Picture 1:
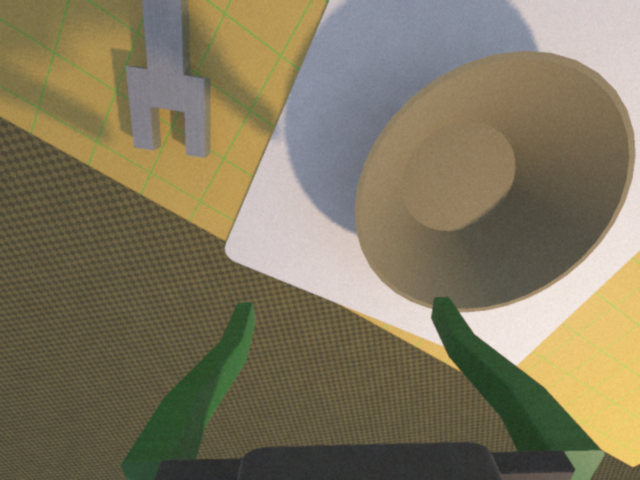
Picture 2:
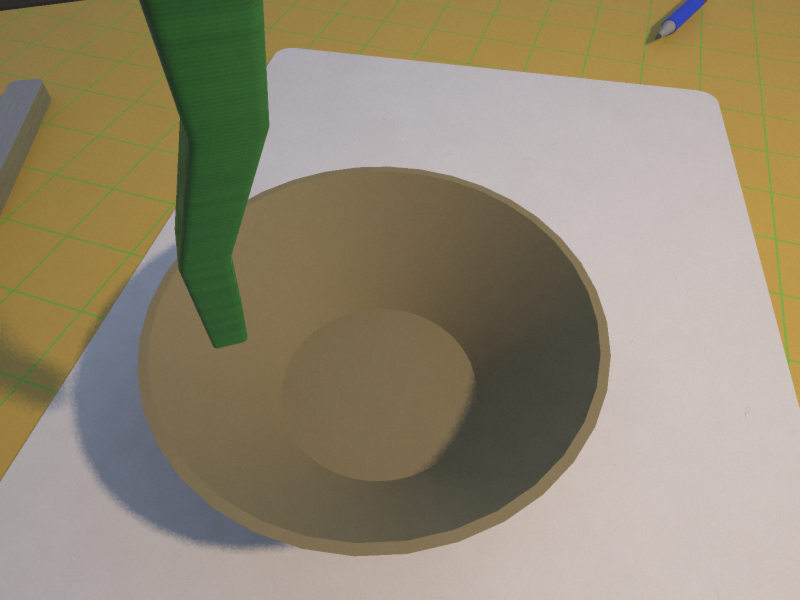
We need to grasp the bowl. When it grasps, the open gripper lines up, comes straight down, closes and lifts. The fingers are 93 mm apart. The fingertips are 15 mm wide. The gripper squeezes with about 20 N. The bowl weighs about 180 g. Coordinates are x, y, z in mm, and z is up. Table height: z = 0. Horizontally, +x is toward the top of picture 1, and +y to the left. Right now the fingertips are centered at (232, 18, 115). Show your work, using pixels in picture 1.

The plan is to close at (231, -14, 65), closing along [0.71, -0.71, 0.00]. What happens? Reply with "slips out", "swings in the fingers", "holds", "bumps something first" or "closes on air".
Open fingertips: (335, 304) and (444, 218)
Their height above the table: 65 mm
Way in: clear.
Between the pads: nothing. They close 8 mm short of it.
Answer: closes on air
